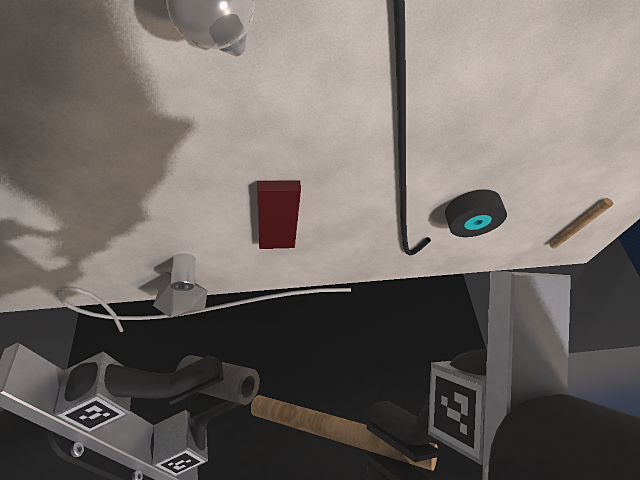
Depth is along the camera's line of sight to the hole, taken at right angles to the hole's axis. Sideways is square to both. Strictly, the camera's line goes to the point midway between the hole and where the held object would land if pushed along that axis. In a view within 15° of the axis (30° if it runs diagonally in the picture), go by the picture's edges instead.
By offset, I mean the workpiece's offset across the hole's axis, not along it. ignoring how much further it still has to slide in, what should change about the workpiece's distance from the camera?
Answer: make it farther

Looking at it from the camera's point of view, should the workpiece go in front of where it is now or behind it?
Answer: behind

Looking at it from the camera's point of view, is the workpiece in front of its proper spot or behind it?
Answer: front

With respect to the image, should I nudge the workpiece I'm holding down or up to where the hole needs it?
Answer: up

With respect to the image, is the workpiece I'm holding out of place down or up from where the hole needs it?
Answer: down

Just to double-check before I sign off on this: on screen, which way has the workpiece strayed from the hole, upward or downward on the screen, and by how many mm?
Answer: Downward, 5.6 mm
